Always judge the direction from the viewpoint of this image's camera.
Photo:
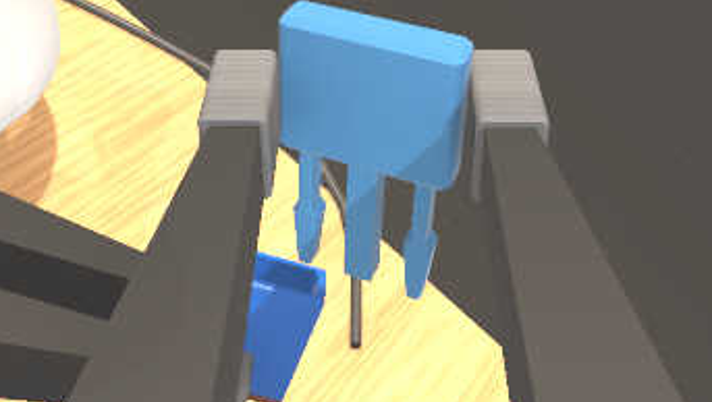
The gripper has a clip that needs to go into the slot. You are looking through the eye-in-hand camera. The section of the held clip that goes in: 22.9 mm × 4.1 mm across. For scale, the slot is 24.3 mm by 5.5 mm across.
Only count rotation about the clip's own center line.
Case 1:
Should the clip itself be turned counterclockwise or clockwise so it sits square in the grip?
Counterclockwise
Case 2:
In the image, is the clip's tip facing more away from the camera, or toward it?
Away
